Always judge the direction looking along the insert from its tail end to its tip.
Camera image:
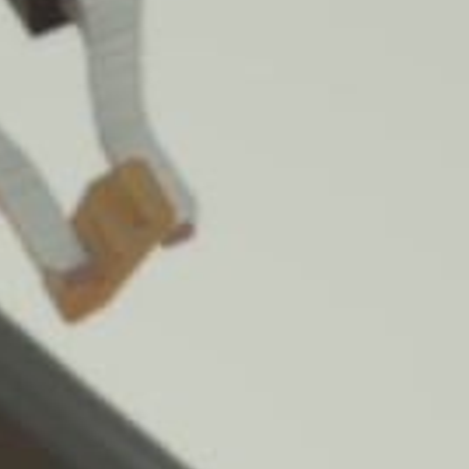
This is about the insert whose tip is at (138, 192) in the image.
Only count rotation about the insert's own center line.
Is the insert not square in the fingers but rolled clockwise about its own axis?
Yes
